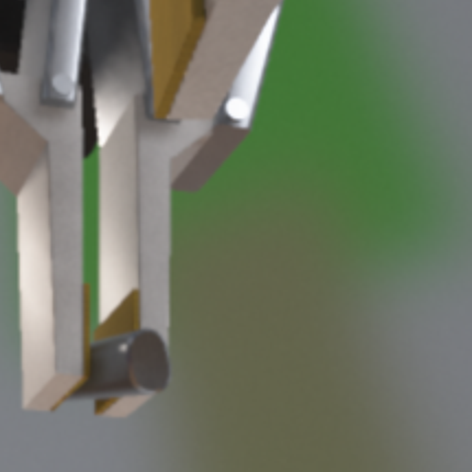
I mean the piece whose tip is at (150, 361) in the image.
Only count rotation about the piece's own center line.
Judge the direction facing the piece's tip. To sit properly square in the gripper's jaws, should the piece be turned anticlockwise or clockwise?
Clockwise
